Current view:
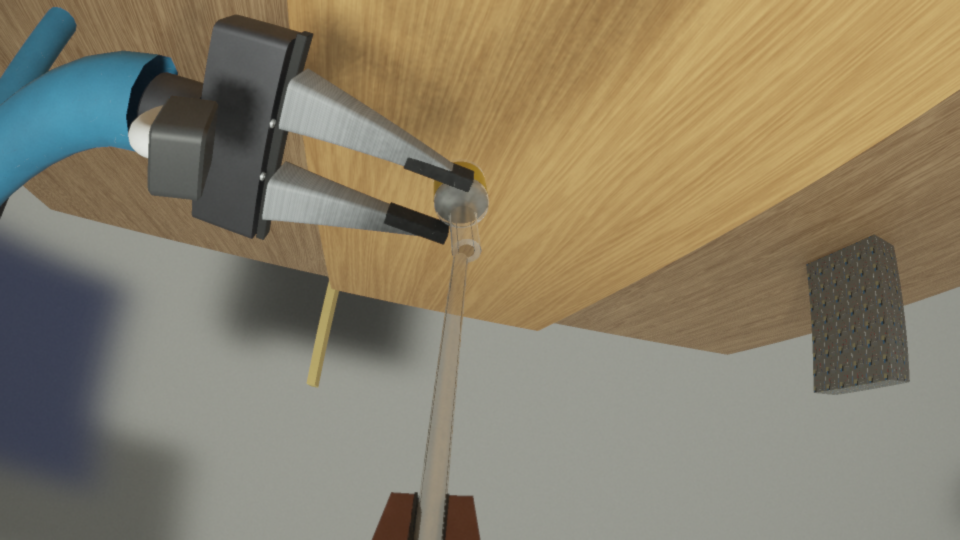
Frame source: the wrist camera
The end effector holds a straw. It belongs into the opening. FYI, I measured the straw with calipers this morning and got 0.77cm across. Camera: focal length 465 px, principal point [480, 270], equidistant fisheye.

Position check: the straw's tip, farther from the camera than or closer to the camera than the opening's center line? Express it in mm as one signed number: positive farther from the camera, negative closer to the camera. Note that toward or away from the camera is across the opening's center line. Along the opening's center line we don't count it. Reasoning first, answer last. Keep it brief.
Tip at [460, 259], opening at [466, 251]
Gap along the axis ≈ 4.2 mm
Pushed straight in, it lands at [460, 254]
Its miss has a component of 2.8 px farther from the camera
Scale that way ≈ 1.53 px/mm
Offset = 2.8 / 1.53 = 1.8 mm
Answer: 1.8
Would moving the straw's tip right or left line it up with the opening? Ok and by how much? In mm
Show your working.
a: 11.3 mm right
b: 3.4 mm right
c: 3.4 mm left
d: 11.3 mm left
Tip at [460, 259], opening at [466, 251]
Gap along the axis ≈ 4.2 mm
Pushed straight in, it lands at [460, 254]
Its miss has a component of 6.7 px left
Scale that way ≈ 1.95 px/mm
Offset = 6.7 / 1.95 = 3.4 mm
Answer: b
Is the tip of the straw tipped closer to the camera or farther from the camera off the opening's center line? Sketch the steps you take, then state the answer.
Tip at [460, 259]
50 mm back along its center line: [453, 316]
If it were straight, that would be at [467, 333]
The difference has a component of 15.7 px closer to the camera
At about 1.61 px/mm, that's 15.7 / 1.61 = 9.8 mm
Its tail end leans asin(9.8 / 50) = 11° that way, so its tip points farther from the camera
Answer: farther
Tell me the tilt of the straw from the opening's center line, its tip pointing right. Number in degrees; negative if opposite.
6
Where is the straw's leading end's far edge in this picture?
[461, 266]
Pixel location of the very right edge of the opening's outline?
[474, 250]
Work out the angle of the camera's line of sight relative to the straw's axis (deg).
29
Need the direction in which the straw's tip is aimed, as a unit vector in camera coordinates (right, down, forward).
[0.02, -0.49, 0.87]
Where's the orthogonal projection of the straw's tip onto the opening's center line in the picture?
[467, 256]
